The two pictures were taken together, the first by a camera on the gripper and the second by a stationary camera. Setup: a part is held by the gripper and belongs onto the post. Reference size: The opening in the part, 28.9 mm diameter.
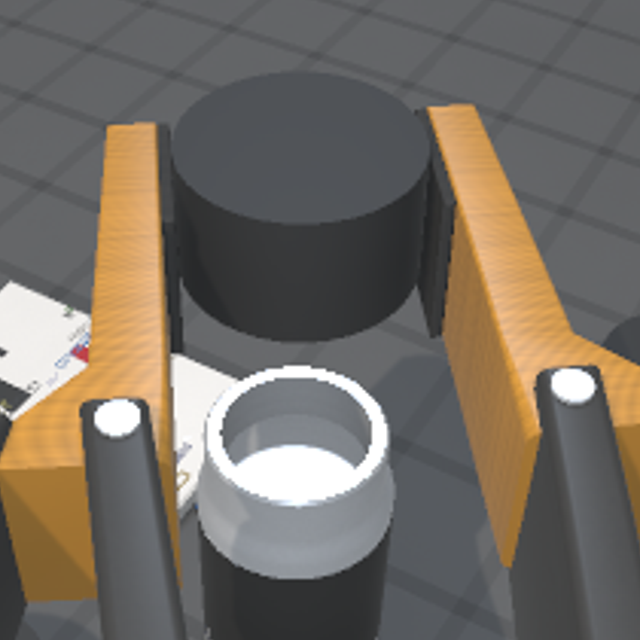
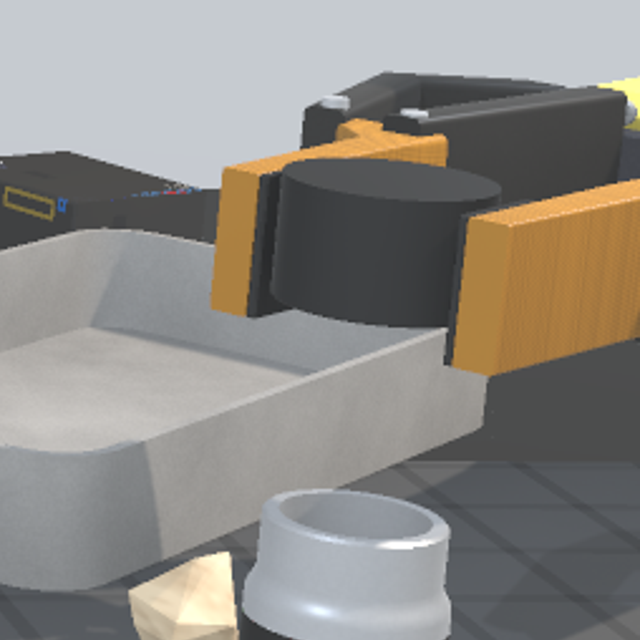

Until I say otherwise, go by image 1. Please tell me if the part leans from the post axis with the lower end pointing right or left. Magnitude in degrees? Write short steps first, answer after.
Lower end at (299, 259)
10 mm back along its center line: (299, 201)
If it were straight, that would be at (299, 201)
The difference has a component of 0.1 px right
At about 7.74 px/mm, that's 0.1 / 7.74 = 0.0 mm
Its rear end leans asin(0.0 / 10) = 0° that way
Answer: 0 degrees

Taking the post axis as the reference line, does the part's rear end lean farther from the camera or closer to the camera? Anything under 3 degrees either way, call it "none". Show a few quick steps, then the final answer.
Lower end at (299, 259)
10 mm back along its center line: (299, 201)
If it were straight, that would be at (299, 201)
The difference has a component of 0.0 px farther from the camera
At about 4.81 px/mm, that's 0.0 / 4.81 = 0.0 mm
Its rear end leans asin(0.0 / 10) = 0° that way
Answer: none

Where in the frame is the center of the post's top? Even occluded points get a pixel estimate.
(296, 431)

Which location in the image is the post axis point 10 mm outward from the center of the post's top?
(297, 385)

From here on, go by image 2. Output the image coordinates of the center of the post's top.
(355, 515)

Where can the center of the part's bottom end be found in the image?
(378, 302)

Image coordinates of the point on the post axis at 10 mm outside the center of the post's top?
(362, 454)

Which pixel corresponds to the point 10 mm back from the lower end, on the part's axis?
(384, 239)

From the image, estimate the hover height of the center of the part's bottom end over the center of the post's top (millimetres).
34.4

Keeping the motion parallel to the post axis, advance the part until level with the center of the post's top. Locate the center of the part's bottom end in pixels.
(355, 515)

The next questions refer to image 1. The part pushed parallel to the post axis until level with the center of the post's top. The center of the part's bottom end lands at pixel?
(296, 431)
